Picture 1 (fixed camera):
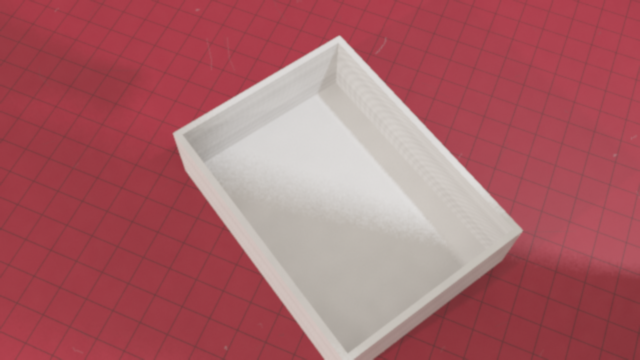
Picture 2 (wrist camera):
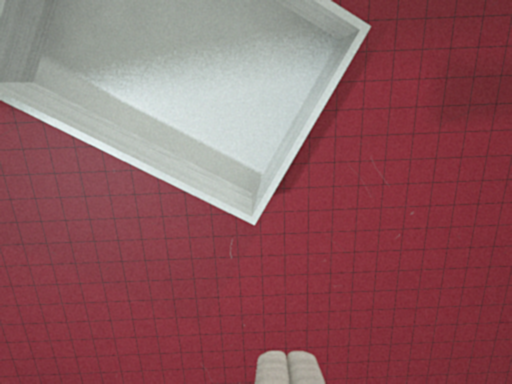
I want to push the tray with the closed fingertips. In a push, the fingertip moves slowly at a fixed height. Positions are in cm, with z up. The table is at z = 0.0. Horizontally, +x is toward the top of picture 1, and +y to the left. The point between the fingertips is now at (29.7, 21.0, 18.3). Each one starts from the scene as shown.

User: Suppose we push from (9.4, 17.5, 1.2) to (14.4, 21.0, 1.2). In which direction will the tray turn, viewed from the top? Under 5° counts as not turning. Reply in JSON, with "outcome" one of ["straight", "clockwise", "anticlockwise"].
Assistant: {"outcome": "clockwise"}

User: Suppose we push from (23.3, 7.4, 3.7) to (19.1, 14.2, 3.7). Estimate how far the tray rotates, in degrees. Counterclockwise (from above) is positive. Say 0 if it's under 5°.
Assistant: -14

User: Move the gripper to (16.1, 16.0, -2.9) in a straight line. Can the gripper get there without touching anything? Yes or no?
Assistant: No

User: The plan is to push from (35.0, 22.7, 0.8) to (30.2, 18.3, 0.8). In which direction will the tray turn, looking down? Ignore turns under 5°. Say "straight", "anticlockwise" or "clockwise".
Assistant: clockwise

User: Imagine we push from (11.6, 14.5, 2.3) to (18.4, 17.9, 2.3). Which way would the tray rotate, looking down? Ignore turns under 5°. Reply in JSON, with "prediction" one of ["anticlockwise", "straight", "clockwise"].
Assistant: {"prediction": "straight"}
